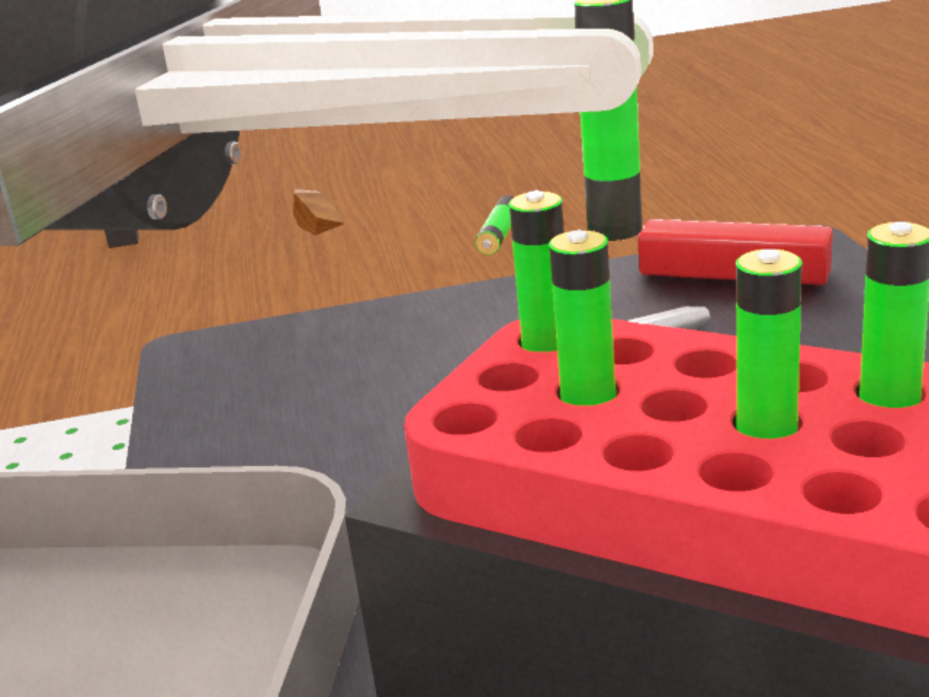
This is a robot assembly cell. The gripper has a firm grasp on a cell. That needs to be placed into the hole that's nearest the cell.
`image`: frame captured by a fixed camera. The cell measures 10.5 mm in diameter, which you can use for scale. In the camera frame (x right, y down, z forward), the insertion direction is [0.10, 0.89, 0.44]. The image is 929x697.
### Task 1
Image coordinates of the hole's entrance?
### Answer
(623, 349)

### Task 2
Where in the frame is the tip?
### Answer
(614, 231)

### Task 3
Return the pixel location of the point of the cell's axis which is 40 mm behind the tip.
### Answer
(604, 20)

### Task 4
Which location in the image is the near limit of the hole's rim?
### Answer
(624, 363)

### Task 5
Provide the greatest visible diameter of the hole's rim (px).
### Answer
60 px

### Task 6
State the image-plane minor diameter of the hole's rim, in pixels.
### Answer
27 px

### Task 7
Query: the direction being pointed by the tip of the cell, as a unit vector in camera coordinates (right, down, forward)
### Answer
[0.10, 0.89, 0.44]

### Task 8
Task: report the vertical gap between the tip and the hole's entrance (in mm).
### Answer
25.4 mm

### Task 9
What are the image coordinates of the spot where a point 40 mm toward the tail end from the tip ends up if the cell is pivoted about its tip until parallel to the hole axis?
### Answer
(604, 20)

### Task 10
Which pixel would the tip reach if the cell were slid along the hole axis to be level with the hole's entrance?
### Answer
(620, 349)
